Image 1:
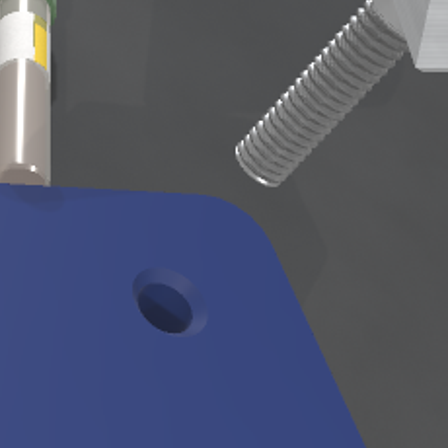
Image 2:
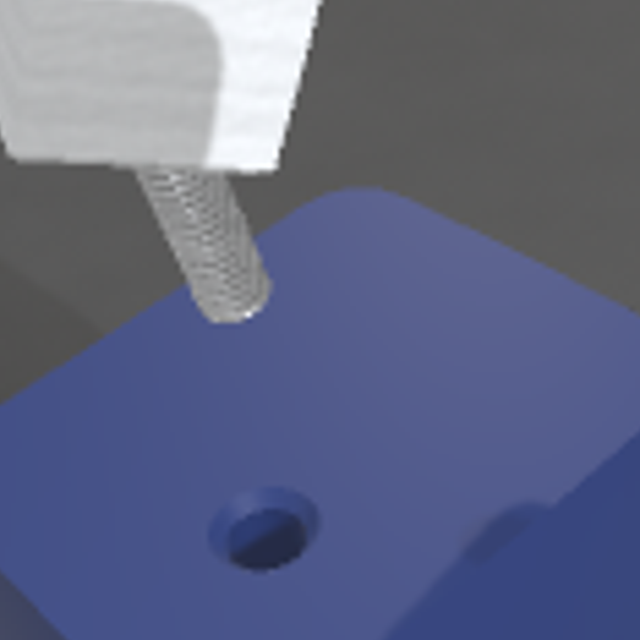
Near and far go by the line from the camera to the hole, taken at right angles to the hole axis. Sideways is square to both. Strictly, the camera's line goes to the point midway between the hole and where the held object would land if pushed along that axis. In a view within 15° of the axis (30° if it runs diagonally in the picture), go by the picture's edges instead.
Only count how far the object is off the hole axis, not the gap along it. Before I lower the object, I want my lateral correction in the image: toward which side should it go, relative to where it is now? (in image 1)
The right.
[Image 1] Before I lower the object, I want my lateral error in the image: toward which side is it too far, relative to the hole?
The left.
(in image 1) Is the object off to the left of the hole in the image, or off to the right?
It's off to the left.
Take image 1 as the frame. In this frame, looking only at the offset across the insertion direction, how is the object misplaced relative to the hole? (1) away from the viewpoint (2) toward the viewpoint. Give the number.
2
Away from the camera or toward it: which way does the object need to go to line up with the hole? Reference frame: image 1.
away
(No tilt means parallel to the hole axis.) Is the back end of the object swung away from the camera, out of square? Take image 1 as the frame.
Yes
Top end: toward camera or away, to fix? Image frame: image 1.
toward
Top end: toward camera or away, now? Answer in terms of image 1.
away
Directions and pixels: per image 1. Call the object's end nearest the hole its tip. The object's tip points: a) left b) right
a
